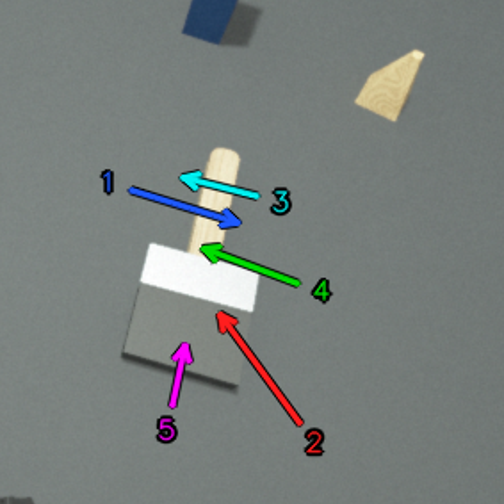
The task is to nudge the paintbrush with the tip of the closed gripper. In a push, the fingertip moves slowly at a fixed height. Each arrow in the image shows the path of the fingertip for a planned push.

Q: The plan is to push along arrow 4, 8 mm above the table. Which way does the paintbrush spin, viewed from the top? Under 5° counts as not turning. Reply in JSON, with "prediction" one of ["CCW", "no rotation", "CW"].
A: {"prediction": "CCW"}
